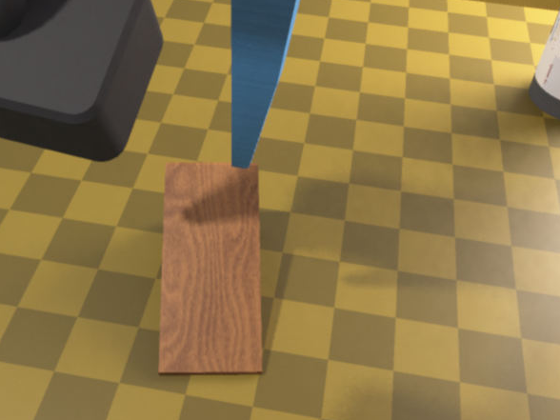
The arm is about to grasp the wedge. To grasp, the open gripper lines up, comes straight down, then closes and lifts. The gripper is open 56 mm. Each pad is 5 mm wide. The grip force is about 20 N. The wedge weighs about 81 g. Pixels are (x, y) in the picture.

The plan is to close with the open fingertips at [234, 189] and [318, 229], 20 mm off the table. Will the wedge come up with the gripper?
No
